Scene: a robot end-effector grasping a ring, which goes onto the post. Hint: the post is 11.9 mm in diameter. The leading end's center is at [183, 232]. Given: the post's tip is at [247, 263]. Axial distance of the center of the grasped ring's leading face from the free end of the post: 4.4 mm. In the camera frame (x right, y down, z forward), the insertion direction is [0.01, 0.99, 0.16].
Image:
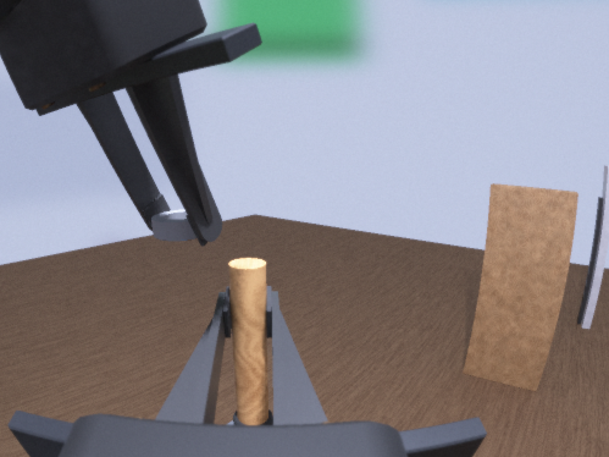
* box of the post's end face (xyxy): [228, 258, 265, 269]
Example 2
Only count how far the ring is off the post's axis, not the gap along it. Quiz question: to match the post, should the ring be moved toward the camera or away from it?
Toward it
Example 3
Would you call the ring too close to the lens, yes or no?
No
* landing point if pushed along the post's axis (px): [183, 243]
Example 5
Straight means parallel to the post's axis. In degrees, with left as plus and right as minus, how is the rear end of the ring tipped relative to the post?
+2°
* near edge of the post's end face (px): [249, 269]
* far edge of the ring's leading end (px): [184, 225]
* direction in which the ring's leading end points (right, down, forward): [0.04, 0.98, 0.21]
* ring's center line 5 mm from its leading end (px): [182, 220]
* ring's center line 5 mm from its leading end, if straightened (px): [182, 220]
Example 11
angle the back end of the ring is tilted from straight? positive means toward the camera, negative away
+2°
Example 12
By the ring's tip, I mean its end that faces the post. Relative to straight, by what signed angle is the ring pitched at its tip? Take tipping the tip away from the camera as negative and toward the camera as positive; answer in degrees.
-2°
